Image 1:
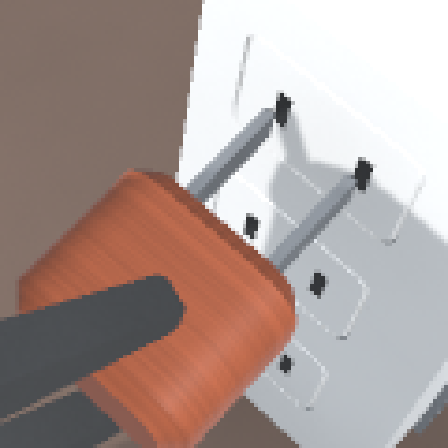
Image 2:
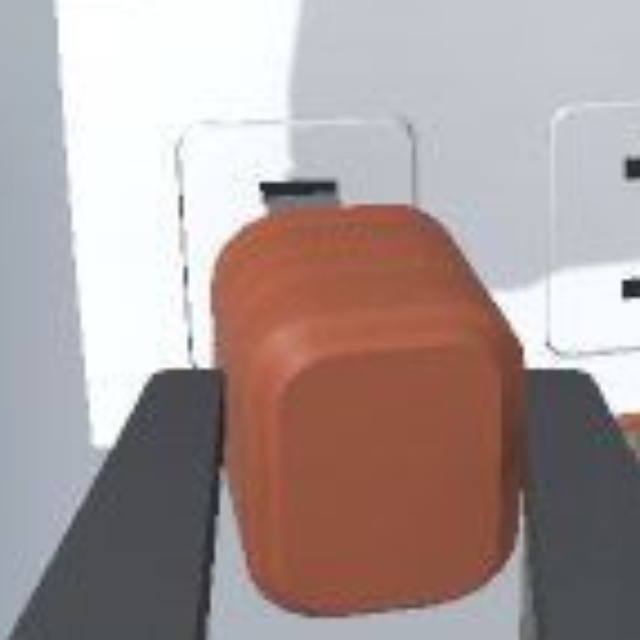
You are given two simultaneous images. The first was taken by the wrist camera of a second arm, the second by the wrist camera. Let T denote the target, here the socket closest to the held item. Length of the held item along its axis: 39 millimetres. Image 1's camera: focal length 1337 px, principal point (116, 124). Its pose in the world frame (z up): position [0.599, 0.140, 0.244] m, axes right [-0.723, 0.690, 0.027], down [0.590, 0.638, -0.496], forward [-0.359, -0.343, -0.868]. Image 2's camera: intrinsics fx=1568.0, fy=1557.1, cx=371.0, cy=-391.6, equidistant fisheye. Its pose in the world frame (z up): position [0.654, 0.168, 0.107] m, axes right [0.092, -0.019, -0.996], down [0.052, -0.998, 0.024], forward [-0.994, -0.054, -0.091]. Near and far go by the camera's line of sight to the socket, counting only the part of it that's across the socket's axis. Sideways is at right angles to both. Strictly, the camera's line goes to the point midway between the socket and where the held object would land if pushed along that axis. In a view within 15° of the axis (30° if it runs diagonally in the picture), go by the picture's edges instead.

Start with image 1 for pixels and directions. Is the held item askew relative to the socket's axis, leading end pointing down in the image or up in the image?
Up

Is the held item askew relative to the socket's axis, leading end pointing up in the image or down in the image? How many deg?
Up, 2°
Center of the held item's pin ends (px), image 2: (301, 264)
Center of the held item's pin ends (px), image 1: (309, 152)
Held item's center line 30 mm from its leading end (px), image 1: (139, 328)

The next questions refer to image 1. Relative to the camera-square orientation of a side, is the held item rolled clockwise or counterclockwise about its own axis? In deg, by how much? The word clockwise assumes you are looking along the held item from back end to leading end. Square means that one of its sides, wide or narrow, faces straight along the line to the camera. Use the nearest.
Counterclockwise, 12°
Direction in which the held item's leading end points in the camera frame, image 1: [0.69, -0.67, 0.28]
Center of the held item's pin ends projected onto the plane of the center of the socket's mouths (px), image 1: (321, 141)
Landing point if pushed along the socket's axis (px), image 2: (300, 254)
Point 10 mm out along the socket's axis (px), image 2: (307, 301)
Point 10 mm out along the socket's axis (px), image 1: (267, 194)

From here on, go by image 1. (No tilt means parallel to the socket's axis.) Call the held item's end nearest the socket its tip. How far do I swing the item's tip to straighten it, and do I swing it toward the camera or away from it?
6°, away from the camera

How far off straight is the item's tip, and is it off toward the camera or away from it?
6°, toward the camera
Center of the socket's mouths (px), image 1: (321, 142)
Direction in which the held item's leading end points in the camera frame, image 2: [-0.20, 0.00, 0.98]
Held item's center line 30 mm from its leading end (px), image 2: (366, 424)
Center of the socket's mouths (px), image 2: (301, 253)
